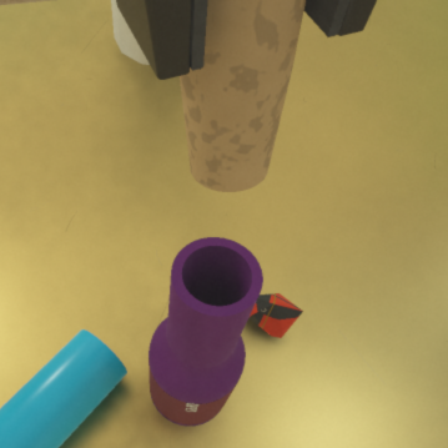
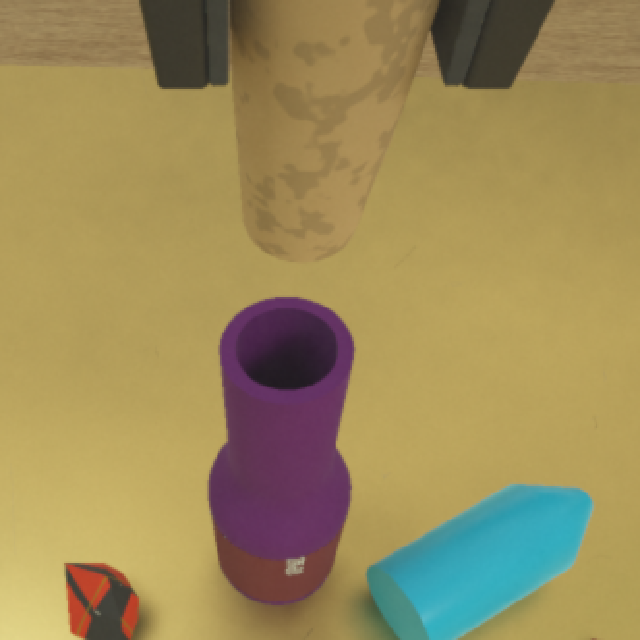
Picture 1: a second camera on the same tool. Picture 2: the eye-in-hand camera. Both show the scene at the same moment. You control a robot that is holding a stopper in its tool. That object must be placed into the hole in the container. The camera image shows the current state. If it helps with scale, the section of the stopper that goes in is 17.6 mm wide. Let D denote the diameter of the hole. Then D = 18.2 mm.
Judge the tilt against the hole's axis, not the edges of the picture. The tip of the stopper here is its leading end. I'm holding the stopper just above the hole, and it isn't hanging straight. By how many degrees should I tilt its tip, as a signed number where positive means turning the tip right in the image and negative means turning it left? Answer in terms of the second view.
3°

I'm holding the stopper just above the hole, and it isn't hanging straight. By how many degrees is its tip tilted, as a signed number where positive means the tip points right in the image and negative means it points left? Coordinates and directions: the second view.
-3°

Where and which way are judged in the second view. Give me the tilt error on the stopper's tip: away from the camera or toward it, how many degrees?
Away from the camera, 9°

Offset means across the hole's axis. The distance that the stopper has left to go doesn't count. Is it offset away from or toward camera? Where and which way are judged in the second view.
Toward

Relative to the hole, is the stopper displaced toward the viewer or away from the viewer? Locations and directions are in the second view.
Toward the viewer

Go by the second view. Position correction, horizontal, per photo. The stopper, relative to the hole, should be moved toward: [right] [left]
Left

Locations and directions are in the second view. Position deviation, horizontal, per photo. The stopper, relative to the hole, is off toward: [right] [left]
Right
